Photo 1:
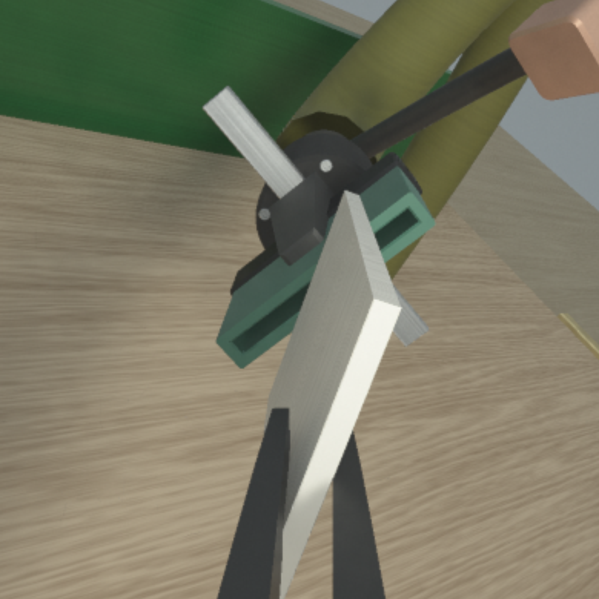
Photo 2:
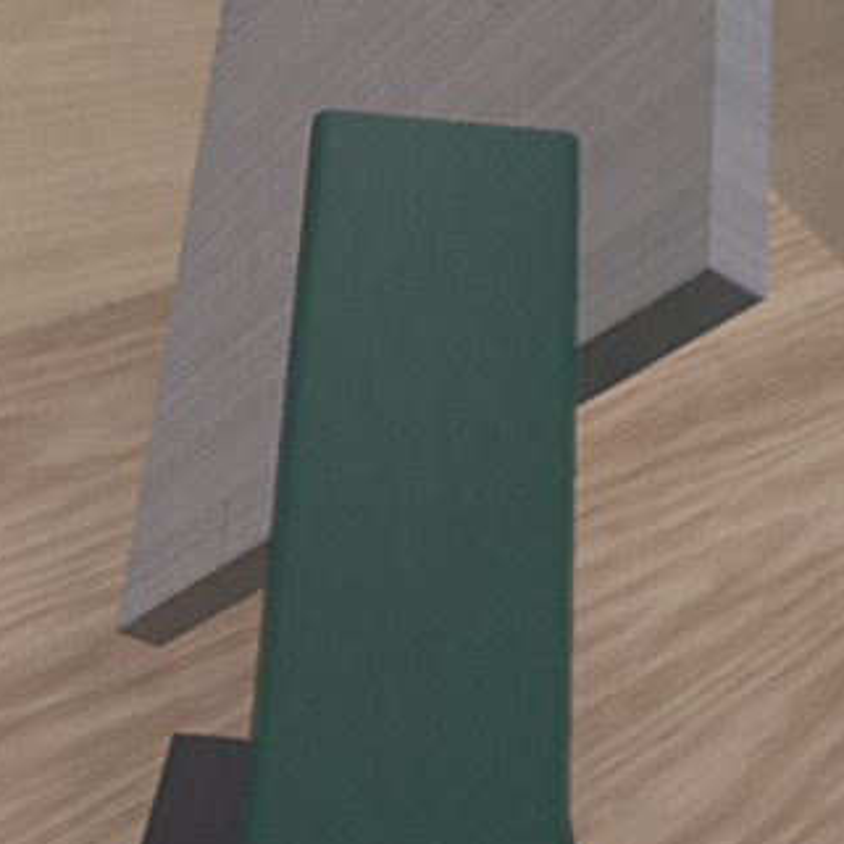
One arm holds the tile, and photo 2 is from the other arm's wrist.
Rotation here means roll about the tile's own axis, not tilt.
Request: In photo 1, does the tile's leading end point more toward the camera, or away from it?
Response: Away
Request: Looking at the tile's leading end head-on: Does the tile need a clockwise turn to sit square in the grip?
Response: Yes
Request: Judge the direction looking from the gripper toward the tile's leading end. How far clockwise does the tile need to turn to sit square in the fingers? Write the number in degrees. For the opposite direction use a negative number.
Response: -20
